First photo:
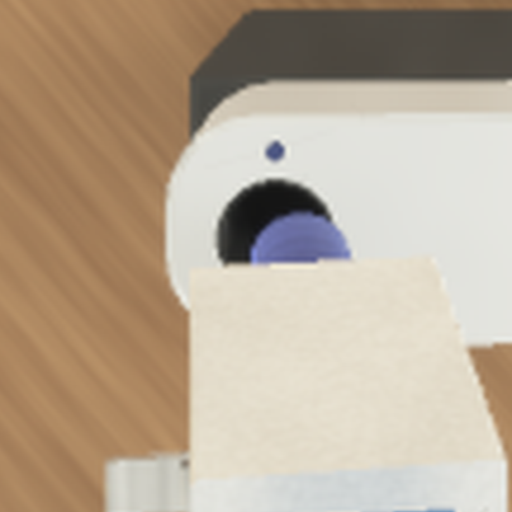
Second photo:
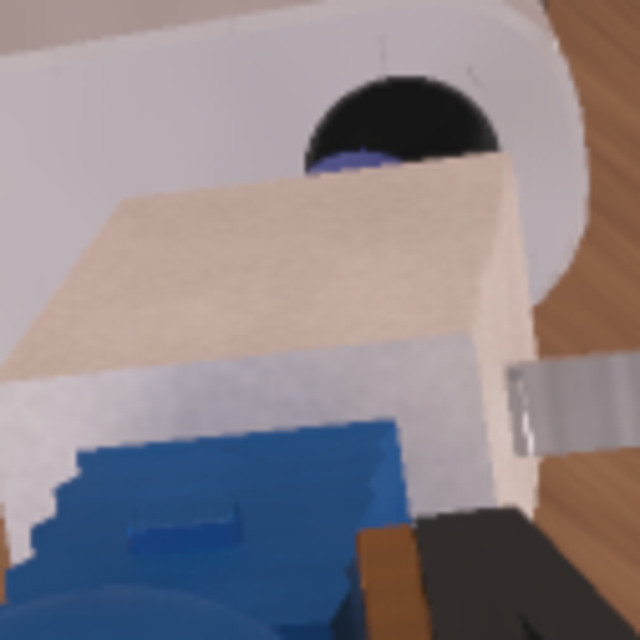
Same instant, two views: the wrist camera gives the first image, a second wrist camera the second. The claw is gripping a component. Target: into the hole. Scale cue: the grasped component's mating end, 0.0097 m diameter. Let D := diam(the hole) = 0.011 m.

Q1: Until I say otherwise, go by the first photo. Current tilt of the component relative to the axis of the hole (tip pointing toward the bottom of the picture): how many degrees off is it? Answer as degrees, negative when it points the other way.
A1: -8
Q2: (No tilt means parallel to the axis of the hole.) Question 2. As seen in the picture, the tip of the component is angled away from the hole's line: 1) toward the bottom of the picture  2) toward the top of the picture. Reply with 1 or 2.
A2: 2
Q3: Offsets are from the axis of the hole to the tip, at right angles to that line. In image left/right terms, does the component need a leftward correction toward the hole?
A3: Yes
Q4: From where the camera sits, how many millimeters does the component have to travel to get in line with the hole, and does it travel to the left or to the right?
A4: 3.1 mm, to the left
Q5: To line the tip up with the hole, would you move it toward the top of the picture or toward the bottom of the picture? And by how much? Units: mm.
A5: 0.1 mm down
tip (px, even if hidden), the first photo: (300, 259)
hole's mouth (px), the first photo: (275, 238)
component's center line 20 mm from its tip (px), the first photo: (315, 352)
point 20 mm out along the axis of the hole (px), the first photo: (255, 294)
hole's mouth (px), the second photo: (402, 169)
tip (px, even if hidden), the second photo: (361, 228)
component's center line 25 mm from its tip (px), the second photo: (317, 345)
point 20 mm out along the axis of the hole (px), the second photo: (431, 289)
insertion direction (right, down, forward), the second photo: [0.06, -0.41, 0.91]
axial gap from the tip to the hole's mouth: 8.7 mm
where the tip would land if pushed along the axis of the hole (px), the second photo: (352, 179)
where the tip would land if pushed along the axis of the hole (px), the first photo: (306, 236)
